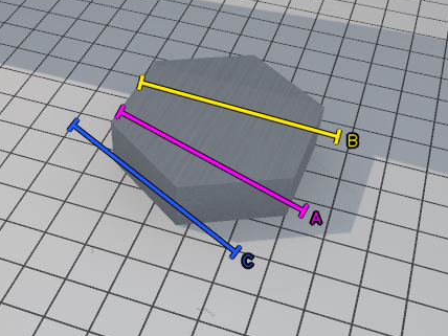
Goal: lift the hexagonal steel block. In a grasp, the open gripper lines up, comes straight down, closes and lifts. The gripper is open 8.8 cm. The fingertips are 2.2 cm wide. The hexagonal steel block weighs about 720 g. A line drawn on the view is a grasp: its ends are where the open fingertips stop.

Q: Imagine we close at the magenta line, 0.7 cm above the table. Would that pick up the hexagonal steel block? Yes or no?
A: Yes
